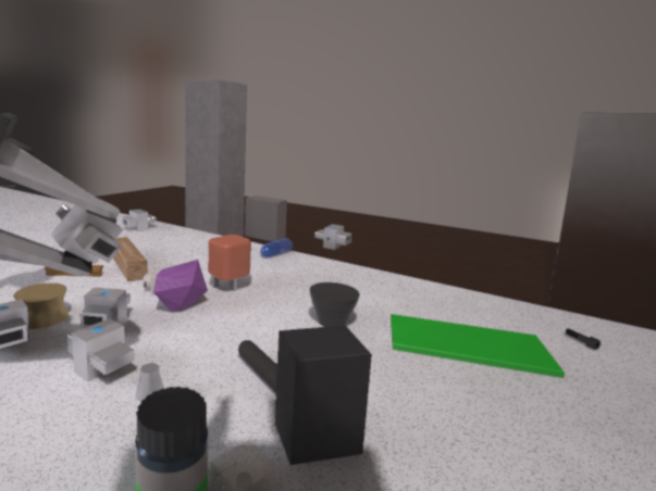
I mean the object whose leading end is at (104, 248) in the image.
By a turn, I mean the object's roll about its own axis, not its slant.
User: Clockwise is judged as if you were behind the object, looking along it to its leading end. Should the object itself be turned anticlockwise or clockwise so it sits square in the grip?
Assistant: Clockwise

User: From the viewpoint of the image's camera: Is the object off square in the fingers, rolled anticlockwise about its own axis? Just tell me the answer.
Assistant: No

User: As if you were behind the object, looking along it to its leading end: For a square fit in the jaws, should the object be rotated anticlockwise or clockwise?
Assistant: Clockwise

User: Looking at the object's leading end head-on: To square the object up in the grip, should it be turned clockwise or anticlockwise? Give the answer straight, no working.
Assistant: Anticlockwise

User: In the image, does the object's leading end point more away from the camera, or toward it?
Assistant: Toward
